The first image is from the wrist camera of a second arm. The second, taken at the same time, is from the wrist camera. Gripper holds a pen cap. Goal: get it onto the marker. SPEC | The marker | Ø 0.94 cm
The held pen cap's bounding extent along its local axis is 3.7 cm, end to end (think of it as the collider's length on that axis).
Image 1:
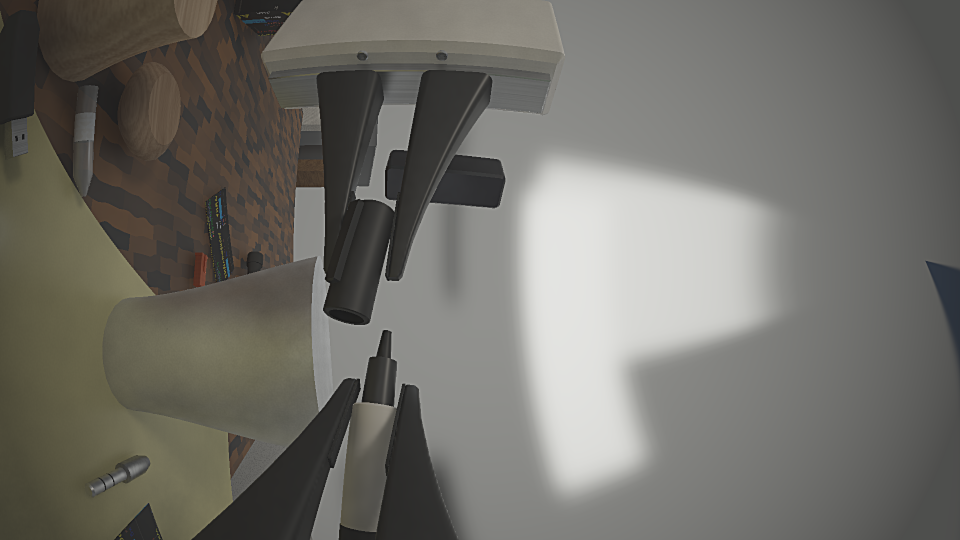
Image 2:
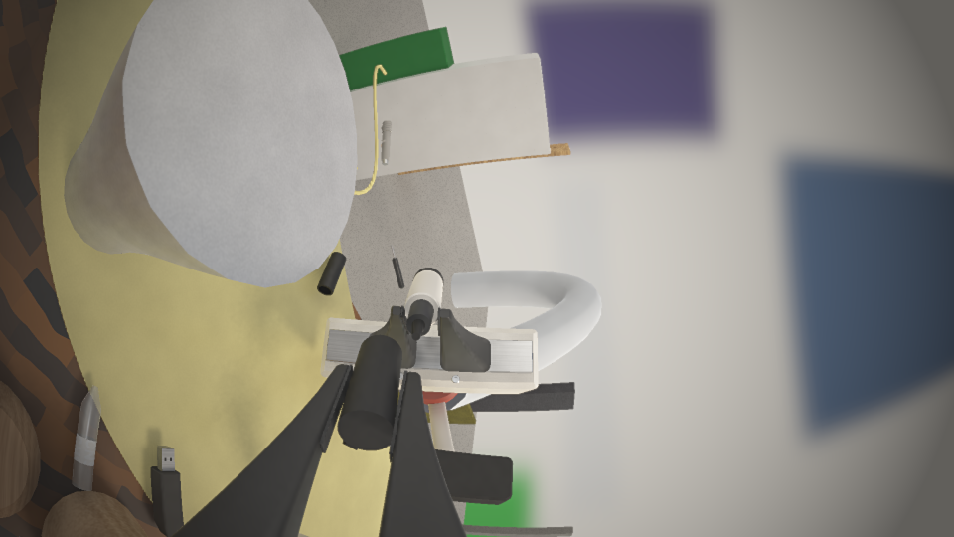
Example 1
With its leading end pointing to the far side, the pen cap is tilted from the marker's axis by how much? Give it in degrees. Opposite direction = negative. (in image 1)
5.2

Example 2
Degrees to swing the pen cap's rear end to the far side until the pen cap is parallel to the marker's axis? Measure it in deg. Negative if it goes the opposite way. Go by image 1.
5.2

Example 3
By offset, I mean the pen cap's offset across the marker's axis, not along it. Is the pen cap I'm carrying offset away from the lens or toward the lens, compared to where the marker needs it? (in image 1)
It's offset toward the lens.

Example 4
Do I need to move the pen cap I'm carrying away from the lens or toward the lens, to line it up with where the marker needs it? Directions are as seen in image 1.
I need to move it away from the lens.

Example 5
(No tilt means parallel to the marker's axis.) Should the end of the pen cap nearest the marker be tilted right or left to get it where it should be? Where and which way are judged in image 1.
right

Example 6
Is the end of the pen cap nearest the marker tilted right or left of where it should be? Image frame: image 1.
left
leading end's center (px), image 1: (346, 316)
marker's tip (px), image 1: (387, 331)
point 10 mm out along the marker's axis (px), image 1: (391, 302)
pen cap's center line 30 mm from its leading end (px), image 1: (369, 230)
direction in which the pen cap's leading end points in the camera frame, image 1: [-0.10, 0.88, -0.46]
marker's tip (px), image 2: (416, 336)
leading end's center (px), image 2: (381, 353)
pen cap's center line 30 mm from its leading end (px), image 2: (369, 413)
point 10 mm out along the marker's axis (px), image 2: (413, 350)
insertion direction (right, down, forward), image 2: [-0.06, -0.25, 0.97]
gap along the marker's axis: 1 mm
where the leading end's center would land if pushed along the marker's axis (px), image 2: (381, 352)
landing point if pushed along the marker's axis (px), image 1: (345, 319)

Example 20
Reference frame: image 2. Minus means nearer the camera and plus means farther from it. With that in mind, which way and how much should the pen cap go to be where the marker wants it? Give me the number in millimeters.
-10 mm

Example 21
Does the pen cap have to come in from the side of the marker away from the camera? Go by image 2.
Yes
